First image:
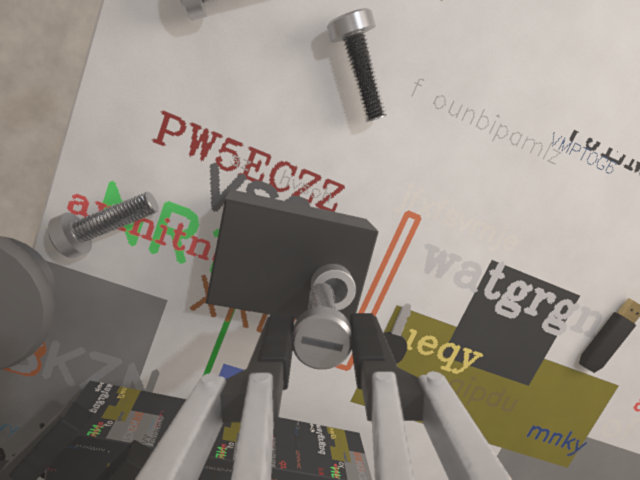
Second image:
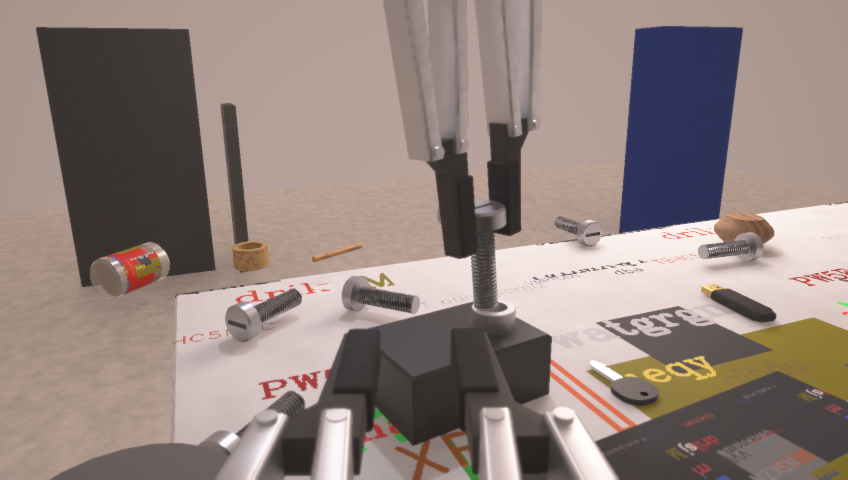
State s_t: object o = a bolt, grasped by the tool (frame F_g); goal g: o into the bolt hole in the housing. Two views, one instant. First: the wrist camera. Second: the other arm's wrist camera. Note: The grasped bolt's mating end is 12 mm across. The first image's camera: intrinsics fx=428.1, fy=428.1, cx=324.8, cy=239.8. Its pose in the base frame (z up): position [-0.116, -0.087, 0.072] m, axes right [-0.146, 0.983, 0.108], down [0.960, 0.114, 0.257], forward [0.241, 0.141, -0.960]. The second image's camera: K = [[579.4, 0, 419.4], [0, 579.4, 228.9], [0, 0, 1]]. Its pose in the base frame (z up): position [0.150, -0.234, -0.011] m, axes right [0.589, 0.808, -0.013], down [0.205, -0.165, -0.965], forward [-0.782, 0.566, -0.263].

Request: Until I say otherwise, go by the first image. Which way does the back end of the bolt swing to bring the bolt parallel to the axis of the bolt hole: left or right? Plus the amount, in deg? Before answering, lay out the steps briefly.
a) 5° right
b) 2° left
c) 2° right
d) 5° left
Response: Tip at x=321, y=293
30 mm back along its center line: x=322, y=320
If it were straight, that would be at x=329, y=320
The difference has a component of 6.7 px left
At about 2.42 px/mm, that's 6.7 / 2.42 = 2.8 mm
Its back end leans asin(2.8 / 30) = 5° that way, so its tip points right
So: a

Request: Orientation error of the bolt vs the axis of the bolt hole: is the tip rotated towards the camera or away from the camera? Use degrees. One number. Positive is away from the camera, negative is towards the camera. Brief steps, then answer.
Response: If it were straight, the bolt would be seen about 23° from end-on
It's seen about 22° from end-on
Its back end leans 23 - 22 = 1° towards the camera, so its tip points away from the camera
So: 1

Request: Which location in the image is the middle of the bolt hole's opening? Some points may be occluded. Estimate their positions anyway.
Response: x=334, y=290

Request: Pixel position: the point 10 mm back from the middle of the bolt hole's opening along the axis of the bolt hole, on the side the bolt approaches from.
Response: x=336, y=298

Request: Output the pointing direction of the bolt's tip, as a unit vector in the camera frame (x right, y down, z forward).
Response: [-0.01, -0.25, 0.97]

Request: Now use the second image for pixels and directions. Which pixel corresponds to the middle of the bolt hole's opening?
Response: x=493, y=306

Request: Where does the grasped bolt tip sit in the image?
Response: x=485, y=305

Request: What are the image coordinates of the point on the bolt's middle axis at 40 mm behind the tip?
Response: x=481, y=227

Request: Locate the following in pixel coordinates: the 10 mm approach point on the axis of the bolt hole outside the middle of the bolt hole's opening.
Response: x=494, y=287

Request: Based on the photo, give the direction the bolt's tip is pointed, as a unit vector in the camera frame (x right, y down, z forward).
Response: [0.09, 0.94, 0.32]

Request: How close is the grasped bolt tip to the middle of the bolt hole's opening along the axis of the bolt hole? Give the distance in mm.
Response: 2.5 mm

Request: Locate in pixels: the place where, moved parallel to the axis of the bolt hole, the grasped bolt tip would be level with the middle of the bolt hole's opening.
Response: x=485, y=310

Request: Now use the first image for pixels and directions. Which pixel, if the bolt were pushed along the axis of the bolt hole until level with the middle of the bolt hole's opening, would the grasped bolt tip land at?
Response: x=321, y=291
